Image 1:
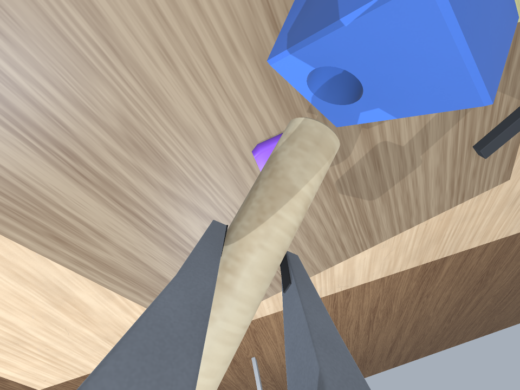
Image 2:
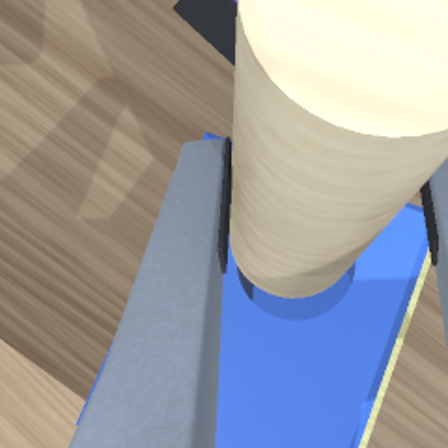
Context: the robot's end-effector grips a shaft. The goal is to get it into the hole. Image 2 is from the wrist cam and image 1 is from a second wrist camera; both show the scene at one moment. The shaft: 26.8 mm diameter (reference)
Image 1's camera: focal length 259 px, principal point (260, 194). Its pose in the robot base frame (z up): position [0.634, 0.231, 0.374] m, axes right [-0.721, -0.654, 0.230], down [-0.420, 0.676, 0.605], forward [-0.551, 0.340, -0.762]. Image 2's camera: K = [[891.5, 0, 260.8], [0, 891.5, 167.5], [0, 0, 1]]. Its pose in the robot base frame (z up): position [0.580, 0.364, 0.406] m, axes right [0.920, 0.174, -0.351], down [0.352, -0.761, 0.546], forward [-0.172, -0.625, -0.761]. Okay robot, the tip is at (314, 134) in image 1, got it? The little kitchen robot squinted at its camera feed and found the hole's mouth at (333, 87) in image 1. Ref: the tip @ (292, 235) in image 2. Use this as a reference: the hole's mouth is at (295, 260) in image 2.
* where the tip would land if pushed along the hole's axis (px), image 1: (333, 86)
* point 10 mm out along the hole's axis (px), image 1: (326, 104)
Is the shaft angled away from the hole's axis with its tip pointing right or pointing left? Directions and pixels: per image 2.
left
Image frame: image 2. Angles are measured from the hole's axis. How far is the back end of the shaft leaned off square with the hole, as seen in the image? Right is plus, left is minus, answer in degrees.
7°
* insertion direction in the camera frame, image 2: [0.08, 0.32, 0.94]
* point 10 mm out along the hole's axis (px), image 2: (294, 251)
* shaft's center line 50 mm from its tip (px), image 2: (316, 175)
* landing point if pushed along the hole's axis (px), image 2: (297, 263)
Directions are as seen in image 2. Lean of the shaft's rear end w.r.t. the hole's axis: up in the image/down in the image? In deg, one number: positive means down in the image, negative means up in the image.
+4
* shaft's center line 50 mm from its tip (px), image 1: (265, 225)
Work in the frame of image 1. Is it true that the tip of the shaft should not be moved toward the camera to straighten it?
No
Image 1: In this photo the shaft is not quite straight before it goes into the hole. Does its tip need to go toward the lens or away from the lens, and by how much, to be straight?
Toward the lens, 6°
